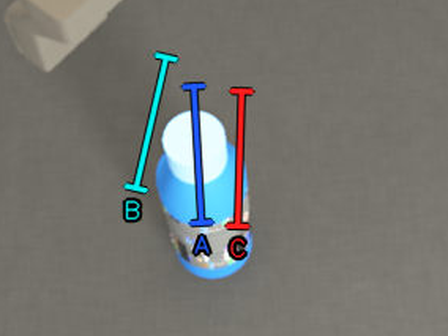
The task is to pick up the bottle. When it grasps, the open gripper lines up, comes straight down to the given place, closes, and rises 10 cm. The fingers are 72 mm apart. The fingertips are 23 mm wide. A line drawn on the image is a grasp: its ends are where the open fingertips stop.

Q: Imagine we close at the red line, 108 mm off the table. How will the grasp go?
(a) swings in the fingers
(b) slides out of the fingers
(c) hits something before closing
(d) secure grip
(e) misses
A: b
